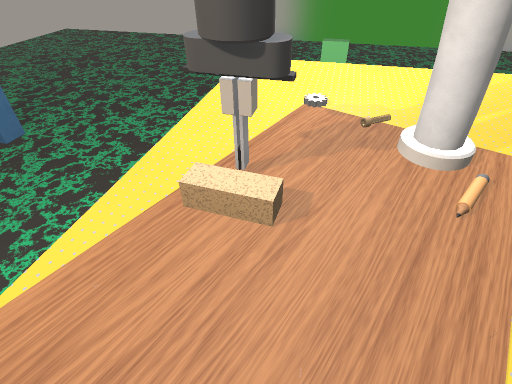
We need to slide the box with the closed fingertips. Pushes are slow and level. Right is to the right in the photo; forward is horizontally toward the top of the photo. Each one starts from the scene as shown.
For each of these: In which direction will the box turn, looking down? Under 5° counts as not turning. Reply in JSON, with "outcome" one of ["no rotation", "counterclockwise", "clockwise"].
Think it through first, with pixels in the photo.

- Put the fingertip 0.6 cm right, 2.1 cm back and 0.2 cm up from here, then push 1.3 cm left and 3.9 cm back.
Center of mass: (232, 192)
Path: (247, 173) to (234, 194)
The line of the push goes through the center of mass.
That leaves almost no lever to turn it.
Answer: {"outcome": "no rotation"}

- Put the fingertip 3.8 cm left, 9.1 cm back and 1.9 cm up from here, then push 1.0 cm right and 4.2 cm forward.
Center of mass: (232, 192)
Path: (199, 202) to (214, 176)
Looking along the push, its line passes 2.2 cm left of the center of mass.
Pushing on the left turns it clockwise.
Answer: {"outcome": "clockwise"}
